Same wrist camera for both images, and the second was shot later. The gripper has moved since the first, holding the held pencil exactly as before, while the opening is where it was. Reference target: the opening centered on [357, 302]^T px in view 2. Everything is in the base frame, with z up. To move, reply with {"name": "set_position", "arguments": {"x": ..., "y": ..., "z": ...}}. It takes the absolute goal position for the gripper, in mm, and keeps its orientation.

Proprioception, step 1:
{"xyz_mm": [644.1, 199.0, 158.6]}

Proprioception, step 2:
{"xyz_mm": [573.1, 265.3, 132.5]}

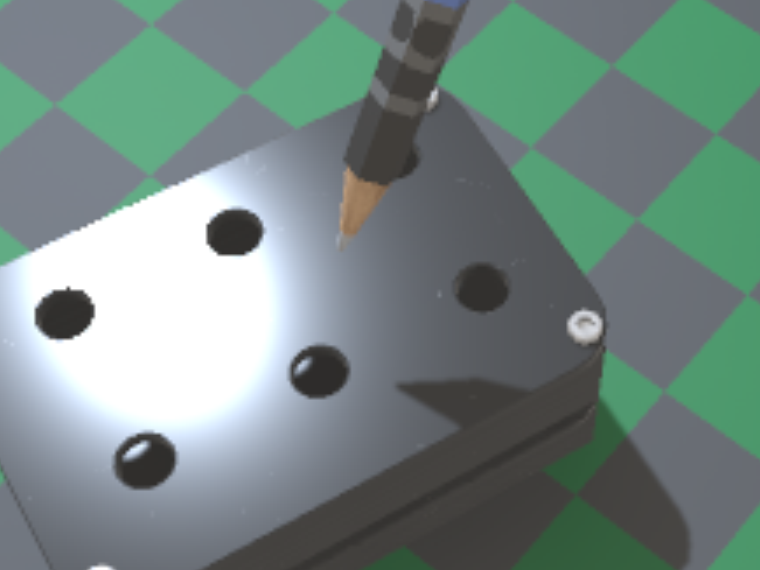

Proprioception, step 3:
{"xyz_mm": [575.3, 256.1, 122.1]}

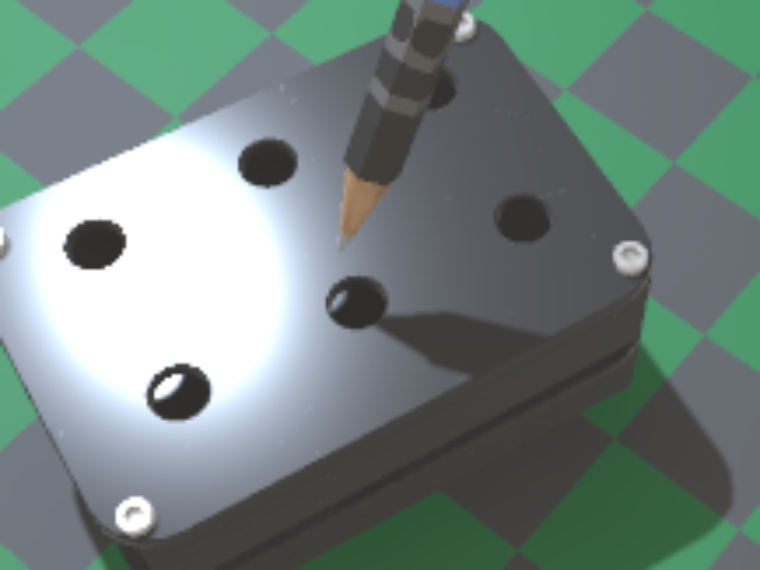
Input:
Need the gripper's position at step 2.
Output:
[573.1, 265.3, 132.5]

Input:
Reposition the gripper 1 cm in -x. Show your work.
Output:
Now at [575.3, 256.1, 122.1]
Move by [-10.0, 0.0, 0.0]
x: 575.3 - 10.0 = 565.3
y: 256.1 + 0.0 = 256.1
z: 122.1 + 0.0 = 122.1
So: {"name": "set_position", "arguments": {"x": 565.3, "y": 256.1, "z": 122.1}}
